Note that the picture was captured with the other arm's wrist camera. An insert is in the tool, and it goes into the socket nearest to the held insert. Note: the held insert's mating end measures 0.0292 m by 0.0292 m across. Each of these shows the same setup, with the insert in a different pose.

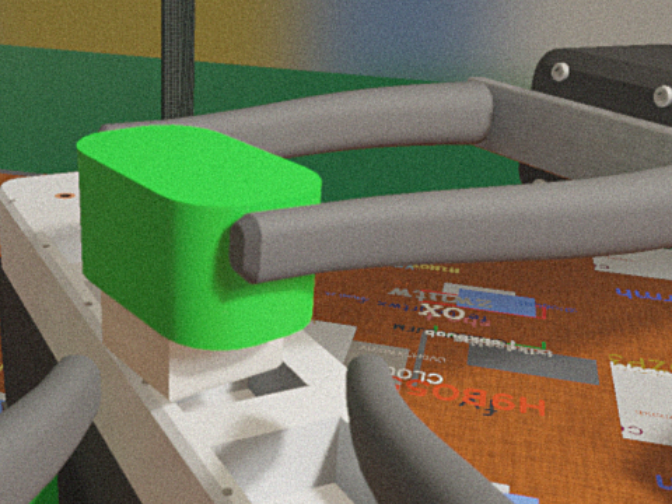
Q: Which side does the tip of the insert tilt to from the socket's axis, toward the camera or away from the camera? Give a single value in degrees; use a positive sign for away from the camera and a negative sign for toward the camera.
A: 0
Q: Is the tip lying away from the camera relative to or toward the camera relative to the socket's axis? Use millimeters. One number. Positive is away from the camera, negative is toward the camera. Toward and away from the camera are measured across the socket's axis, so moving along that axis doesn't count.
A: -2
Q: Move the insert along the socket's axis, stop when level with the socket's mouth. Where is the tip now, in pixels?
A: (190, 370)
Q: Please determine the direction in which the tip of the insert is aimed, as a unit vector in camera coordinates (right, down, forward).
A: [-0.03, 0.91, 0.40]

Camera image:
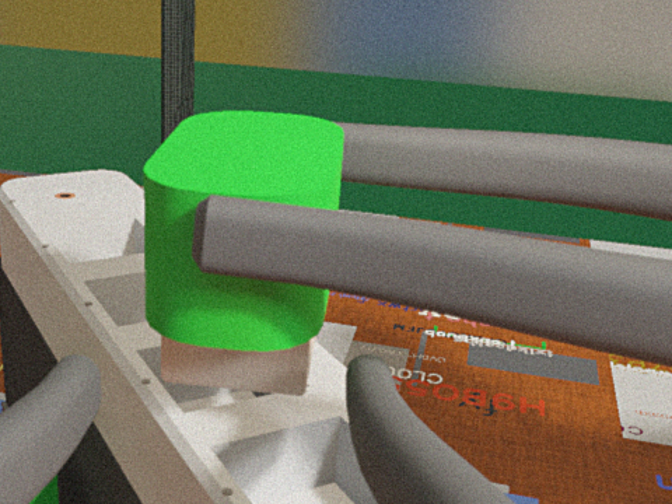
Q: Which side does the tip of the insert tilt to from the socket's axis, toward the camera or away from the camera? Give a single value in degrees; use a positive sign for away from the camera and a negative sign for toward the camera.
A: 0
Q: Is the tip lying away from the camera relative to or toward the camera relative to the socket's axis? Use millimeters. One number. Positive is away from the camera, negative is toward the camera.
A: -11
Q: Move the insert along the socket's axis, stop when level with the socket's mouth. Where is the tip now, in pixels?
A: (242, 393)
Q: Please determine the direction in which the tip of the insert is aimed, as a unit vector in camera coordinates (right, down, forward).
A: [-0.03, 0.91, 0.40]
